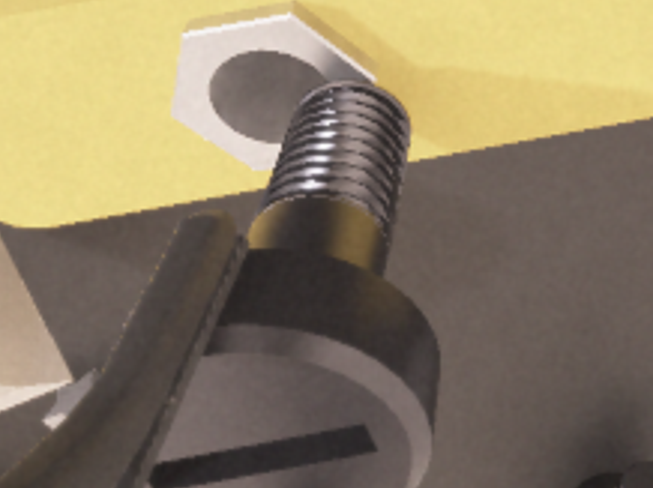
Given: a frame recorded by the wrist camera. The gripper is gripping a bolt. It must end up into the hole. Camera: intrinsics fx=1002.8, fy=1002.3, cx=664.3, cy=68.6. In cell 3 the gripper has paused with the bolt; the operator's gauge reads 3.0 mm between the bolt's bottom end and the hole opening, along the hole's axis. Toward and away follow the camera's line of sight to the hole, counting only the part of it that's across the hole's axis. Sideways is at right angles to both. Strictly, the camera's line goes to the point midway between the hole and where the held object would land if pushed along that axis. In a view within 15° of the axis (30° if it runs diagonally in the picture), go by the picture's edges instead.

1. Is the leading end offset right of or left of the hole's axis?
right
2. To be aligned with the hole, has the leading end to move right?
no
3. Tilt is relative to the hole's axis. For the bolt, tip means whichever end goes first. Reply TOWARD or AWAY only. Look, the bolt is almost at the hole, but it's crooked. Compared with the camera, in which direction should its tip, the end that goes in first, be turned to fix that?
TOWARD
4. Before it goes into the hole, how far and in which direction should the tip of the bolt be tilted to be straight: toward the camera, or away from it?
5° toward the camera
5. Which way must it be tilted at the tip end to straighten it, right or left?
left
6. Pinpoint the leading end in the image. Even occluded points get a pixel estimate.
[354, 125]
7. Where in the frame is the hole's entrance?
[272, 98]
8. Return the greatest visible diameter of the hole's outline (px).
128 px
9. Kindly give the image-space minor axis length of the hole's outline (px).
92 px
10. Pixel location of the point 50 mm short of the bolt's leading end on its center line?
[266, 431]
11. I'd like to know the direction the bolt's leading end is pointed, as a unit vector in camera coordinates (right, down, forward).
[-0.10, -0.52, 0.85]
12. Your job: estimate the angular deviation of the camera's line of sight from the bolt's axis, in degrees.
36°
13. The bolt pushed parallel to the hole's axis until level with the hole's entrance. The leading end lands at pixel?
[357, 111]
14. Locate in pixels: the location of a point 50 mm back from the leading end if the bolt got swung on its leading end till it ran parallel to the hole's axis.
[279, 461]
